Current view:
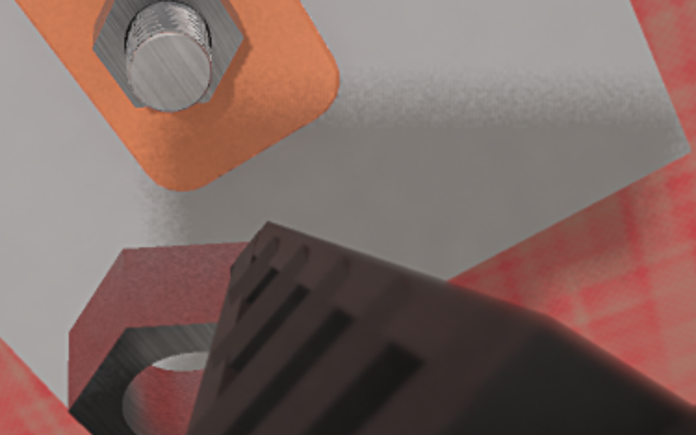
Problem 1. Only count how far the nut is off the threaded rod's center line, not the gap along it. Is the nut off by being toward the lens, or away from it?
Away from the lens, 1 mm.
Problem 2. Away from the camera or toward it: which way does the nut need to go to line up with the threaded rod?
toward
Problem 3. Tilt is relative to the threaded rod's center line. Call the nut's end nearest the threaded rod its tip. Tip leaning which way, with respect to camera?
Toward the camera.
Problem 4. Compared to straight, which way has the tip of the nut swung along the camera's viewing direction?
Toward the camera
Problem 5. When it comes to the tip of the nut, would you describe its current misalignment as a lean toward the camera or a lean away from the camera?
Toward
